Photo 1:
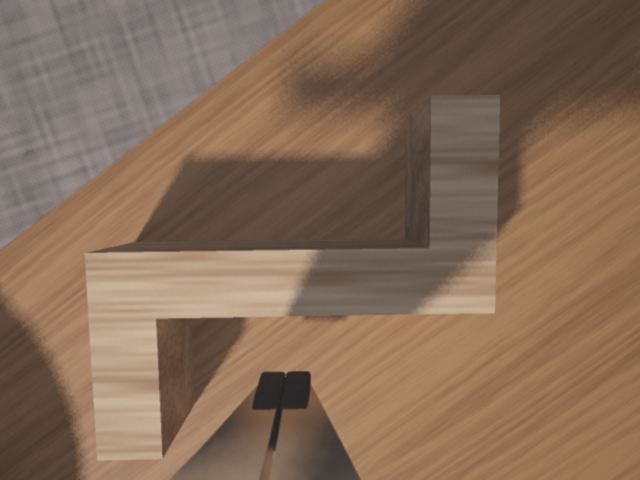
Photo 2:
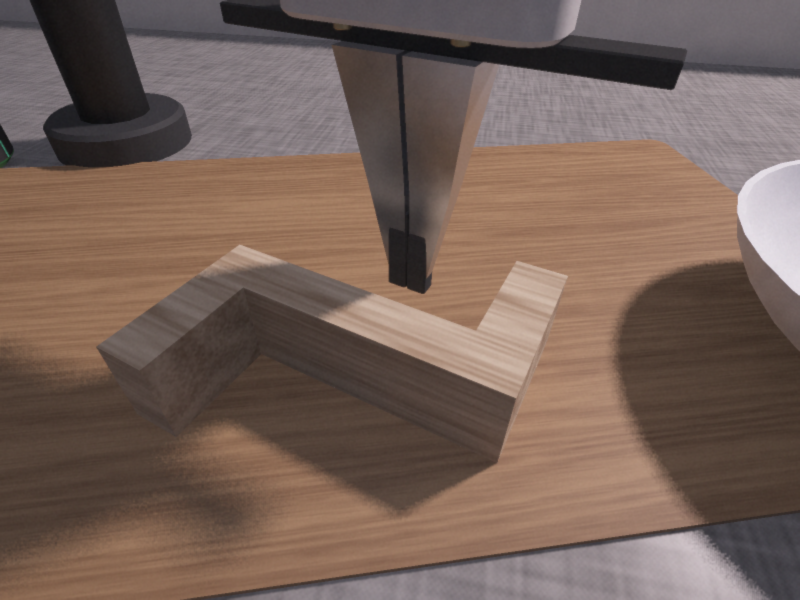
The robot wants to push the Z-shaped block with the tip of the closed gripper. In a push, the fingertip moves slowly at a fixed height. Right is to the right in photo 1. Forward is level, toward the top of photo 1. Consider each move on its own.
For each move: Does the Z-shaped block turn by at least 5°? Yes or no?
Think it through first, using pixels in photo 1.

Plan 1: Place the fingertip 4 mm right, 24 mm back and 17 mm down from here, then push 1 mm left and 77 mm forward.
Center of mass: (295, 273)
Path: (299, 426) to (295, 218)
The line of the push goes through the center of mass.
That leaves almost no lever to turn it.
Answer: No

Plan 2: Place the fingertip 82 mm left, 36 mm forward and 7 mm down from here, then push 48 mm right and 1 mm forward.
Center of mass: (295, 273)
Path: (39, 268) to (184, 266)
Looking along the push, its line passes 2 mm left of the center of mass.
That leaves almost no lever to turn it.
Answer: No

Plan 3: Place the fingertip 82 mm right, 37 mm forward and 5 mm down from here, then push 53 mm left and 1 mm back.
Center of mass: (295, 273)
Path: (533, 267) to (375, 269)
Looking along the push, its line passes 1 mm right of the center of mass.
That leaves almost no lever to turn it.
Answer: No

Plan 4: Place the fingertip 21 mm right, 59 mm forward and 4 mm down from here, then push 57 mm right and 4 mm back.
Center of mass: (295, 273)
Path: (351, 198) to (525, 211)
Looking along the push, its line passes 26 mm left of the center of mass.
Pushing on the left turns it clockwise.
Answer: Yes

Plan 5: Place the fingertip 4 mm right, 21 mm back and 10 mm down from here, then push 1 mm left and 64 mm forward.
Center of mass: (295, 273)
Path: (301, 427) to (297, 246)
Looking along the push, its line passes 1 mm right of the center of mass.
That leaves almost no lever to turn it.
Answer: No

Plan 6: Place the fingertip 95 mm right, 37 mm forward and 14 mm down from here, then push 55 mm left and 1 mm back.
Center of mass: (295, 273)
Path: (558, 261) to (403, 263)
Looking along the push, its line passes 1 mm right of the center of mass.
That leaves almost no lever to turn it.
Answer: No
